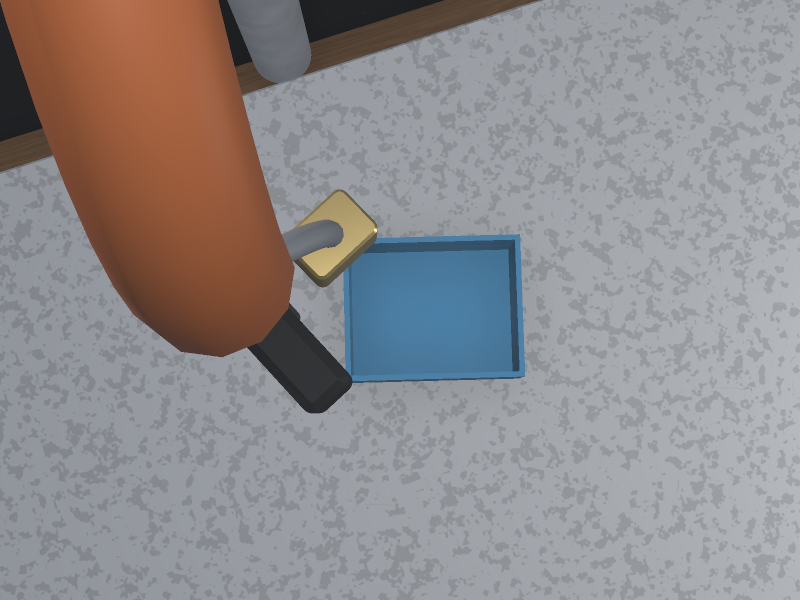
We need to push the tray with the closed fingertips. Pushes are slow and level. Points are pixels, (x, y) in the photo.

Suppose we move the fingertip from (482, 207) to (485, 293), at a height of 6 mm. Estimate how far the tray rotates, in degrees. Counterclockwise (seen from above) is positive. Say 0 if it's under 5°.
-28
